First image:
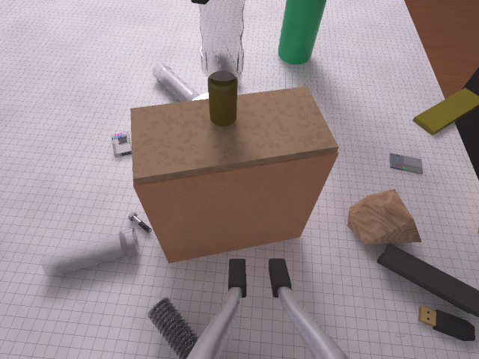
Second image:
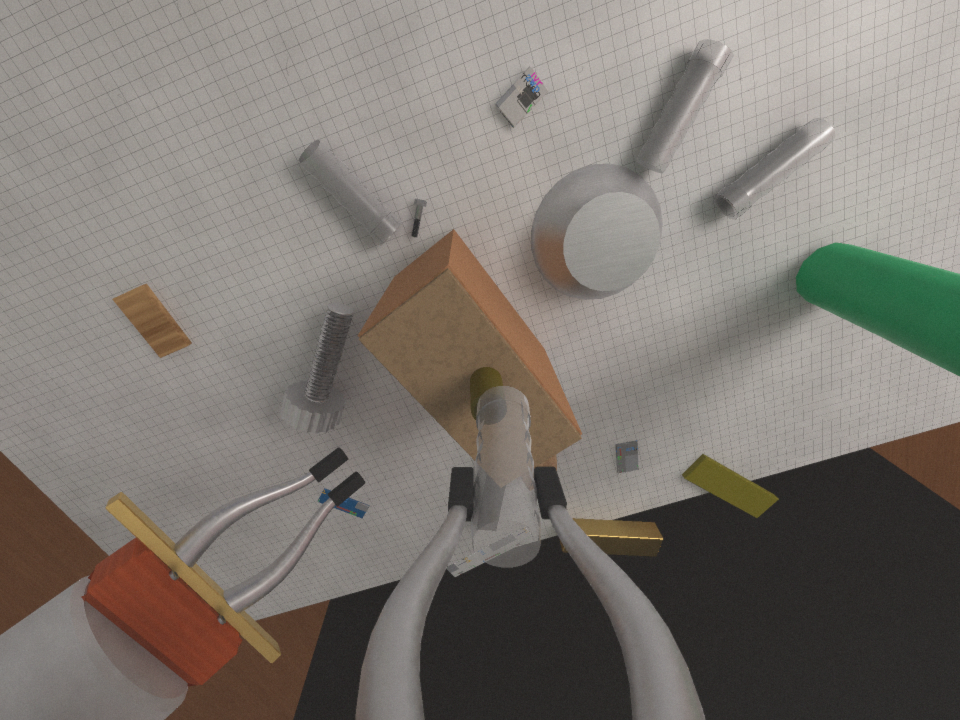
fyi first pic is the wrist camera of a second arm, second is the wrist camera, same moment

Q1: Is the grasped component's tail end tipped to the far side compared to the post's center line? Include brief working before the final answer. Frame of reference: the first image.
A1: If it were straight, the grasped component would be seen about 54° from end-on
It's seen about 49° from end-on
Its tail end leans 54 - 49 = 5° to the near side, so its leading end points to the far side
Answer: No

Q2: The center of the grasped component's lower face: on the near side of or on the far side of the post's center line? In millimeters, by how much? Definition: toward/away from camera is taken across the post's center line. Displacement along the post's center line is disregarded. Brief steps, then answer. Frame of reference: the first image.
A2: The first image: leading end at (222, 66), post at (222, 78)
The second image: leading end at (503, 407), post at (489, 411)
Let g be the gap along the axis, d the offset away from the first image's camera, and s the offset to the right in the first image
s ≈ 0.1 mm
In the first image it looks 6.2 mm out along the axis: 0.79 g + 0.61 d = 6.2
In the second image it looks 6.5 mm across the axis (right is positive): 0.93 d + 0.36 s = 6.5
Solving: g = 2.5 mm, d = 7.0 mm
Answer: Far side, 7.0 mm

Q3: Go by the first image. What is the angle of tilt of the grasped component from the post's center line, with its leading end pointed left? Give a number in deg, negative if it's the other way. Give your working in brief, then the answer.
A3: Leading end at (222, 66)
30 mm back along its center line: (221, 16)
If it were straight, that would be at (221, 14)
The difference has a component of 0.2 px right
At about 2.05 px/mm, that's 0.2 / 2.05 = 0.1 mm
Its tail end leans asin(0.1 / 30) = 0° that way
Answer: 0
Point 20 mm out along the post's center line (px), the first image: (221, 45)
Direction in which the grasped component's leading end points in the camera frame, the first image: [-0.04, 0.49, 0.87]
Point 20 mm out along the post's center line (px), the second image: (491, 436)
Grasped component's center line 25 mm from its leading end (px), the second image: (503, 442)
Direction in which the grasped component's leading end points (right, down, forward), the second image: [0.04, -0.45, 0.89]
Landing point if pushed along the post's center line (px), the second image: (502, 405)
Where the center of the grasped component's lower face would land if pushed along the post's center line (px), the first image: (222, 70)

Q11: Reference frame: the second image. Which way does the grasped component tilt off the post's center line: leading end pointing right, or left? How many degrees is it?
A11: Right, 4 degrees

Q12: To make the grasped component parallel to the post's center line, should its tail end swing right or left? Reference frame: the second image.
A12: Right
